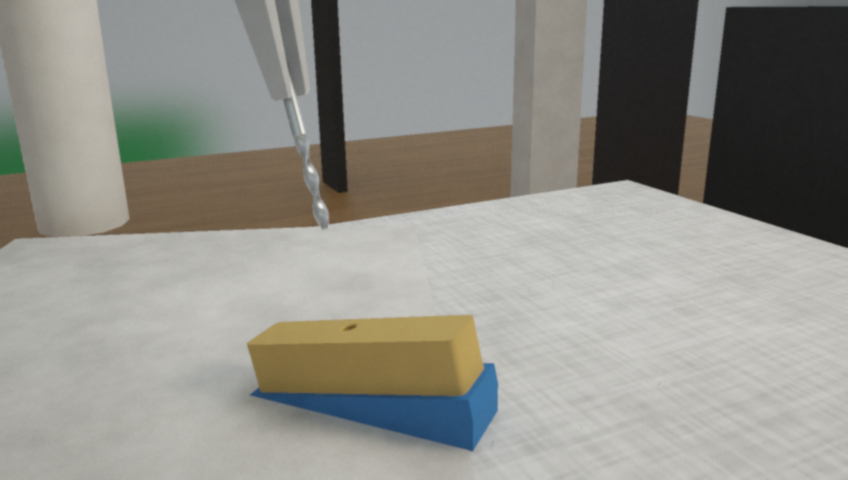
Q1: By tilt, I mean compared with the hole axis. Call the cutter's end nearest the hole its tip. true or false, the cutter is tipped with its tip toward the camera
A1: true
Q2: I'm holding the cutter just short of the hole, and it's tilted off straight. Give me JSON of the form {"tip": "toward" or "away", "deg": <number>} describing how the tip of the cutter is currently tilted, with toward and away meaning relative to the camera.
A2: {"tip": "toward", "deg": 17}
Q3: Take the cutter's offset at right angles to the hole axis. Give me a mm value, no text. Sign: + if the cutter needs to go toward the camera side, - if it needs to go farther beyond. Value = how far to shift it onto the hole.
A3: 4.2
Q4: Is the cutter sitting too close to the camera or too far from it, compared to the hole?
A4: Too far
